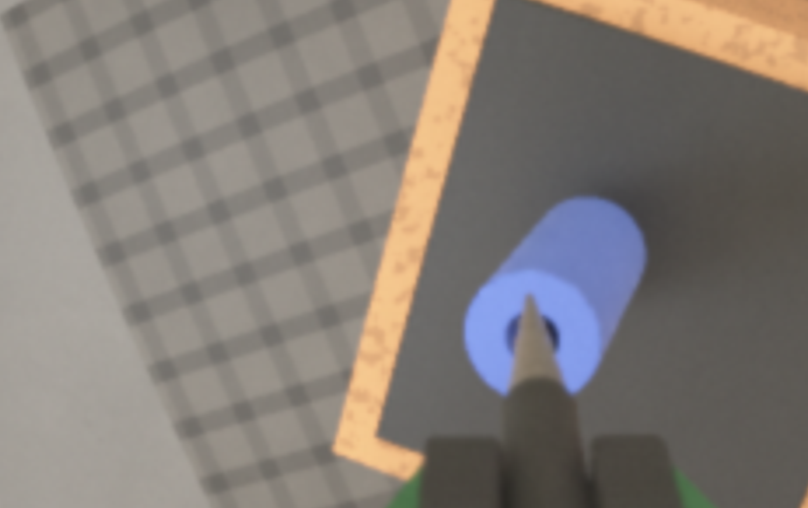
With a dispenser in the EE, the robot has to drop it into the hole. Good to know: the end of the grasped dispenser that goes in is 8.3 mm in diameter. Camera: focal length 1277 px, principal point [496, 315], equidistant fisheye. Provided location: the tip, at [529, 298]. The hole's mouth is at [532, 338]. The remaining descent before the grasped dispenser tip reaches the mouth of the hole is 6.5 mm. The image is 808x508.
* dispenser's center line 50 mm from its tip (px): [540, 431]
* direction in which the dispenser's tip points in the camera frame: [0.00, -0.32, 0.95]
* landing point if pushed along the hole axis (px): [538, 285]
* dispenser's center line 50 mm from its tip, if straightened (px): [436, 426]
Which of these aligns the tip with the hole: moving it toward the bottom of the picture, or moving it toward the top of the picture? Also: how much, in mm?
down, 9 mm
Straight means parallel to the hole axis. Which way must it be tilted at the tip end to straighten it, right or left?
right
